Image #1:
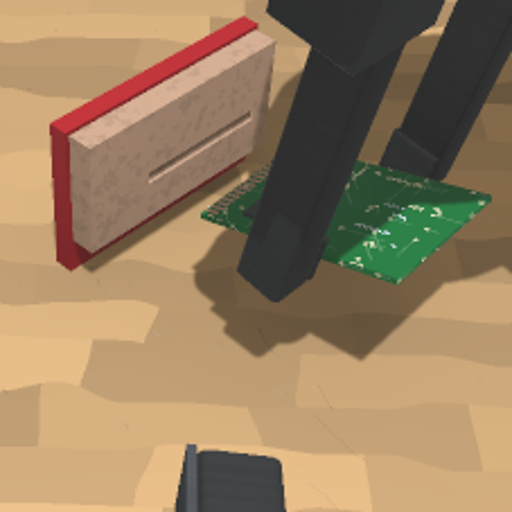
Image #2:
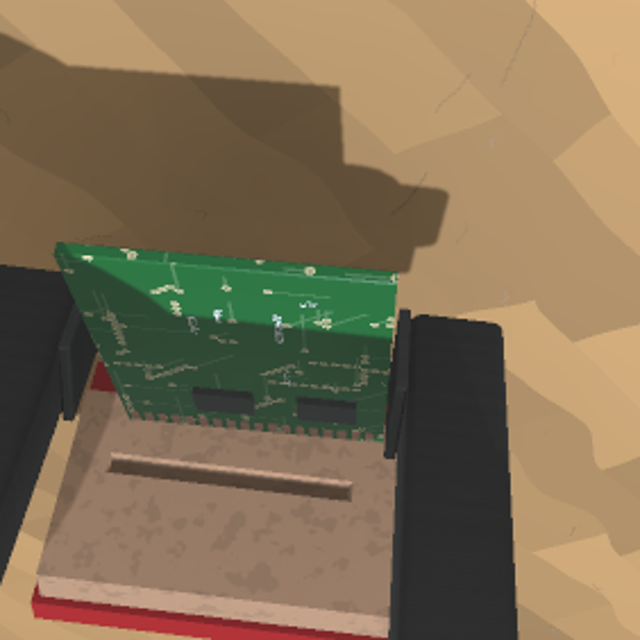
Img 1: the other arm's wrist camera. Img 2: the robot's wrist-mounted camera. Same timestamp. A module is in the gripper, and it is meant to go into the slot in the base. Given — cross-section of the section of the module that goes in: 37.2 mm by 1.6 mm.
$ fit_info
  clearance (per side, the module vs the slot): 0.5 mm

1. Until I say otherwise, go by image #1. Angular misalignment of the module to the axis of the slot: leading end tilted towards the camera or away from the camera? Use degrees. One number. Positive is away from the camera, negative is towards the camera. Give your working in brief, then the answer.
If it were straight, the module would be seen about 61° from end-on
It's seen about 54° from end-on
Its back end leans 61 - 54 = 7° towards the camera, so its leading end points away from the camera
So: 7

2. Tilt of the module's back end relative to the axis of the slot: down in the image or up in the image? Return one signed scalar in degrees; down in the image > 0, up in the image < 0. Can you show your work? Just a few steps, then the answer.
Leading end at (249, 180)
50 mm back along its center line: (427, 233)
If it were straight, that would be at (415, 282)
The difference has a component of 48.1 px up in the image
At about 4.6 px/mm, that's 48.1 / 4.6 = 10.5 mm
Its back end leans asin(10.5 / 50) = 12° that way, so its leading end points down in the image
So: -12

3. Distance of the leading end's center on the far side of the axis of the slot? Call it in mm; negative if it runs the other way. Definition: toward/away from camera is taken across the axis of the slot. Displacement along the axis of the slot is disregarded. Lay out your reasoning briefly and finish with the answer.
Image #1: leading end at (249, 180), slot at (202, 145)
Image #2: leading end at (256, 426), slot at (229, 476)
Let g be the gap along the axis, d the offset away from image #1's camera, and s the offset downward in image #1
s ≈ 1.3 mm
In image #1 it looks 14.3 mm out along the axis: 0.85 g + 0.52 d = 14.3
In image #2 it looks 3.7 mm across the axis (right is positive): -0.6 d + 0.8 s = 3.7
Solving: g = 19.5 mm, d = -4.4 mm
So: -4.4
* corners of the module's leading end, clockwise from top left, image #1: (199, 213), (294, 143), (295, 149), (200, 218)
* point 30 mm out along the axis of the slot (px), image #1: (291, 199)
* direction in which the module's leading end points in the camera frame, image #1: [-0.69, -0.31, 0.65]
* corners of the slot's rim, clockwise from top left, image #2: (112, 455), (349, 484), (348, 498), (108, 469)
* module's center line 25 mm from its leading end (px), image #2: (244, 363)
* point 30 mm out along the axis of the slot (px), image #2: (232, 368)
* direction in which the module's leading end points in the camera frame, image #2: [0.00, 0.50, 0.87]
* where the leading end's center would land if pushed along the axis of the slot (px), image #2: (253, 492)
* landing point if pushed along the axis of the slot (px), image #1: (192, 145)
